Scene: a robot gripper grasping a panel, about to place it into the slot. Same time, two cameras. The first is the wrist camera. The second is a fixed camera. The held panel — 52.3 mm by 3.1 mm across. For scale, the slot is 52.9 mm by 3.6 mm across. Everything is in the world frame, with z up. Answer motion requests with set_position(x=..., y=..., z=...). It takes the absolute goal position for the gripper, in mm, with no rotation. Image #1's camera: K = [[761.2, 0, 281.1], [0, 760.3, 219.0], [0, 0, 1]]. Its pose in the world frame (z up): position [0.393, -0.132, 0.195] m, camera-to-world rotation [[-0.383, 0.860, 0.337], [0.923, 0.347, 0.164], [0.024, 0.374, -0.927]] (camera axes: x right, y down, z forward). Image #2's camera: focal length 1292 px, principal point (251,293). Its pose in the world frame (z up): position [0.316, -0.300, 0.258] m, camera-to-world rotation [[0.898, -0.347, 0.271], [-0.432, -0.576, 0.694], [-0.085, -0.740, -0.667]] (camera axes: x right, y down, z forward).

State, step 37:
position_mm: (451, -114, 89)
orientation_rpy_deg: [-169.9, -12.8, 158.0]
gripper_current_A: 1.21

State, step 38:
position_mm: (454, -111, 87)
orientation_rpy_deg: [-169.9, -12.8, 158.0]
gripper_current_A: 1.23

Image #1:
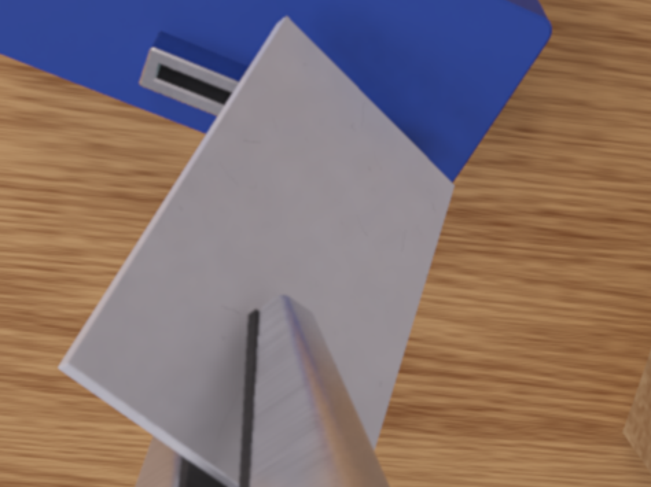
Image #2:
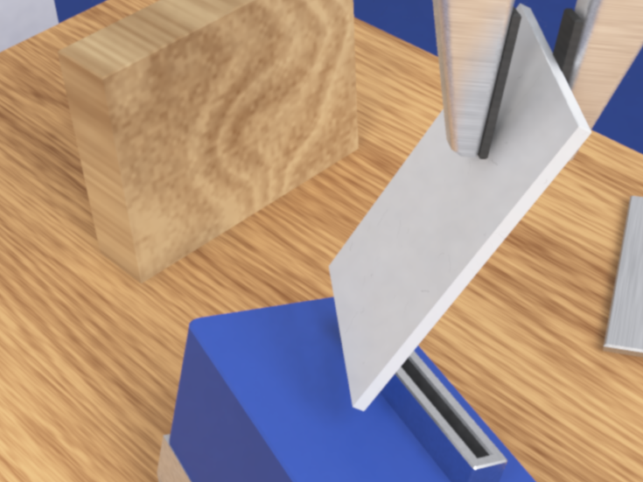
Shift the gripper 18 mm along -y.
set_position(x=454, y=-129, z=87)
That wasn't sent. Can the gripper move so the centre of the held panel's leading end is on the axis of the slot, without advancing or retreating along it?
set_position(x=466, y=-129, z=83)
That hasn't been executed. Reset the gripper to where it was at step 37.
set_position(x=451, y=-114, z=89)
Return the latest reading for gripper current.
1.23 A
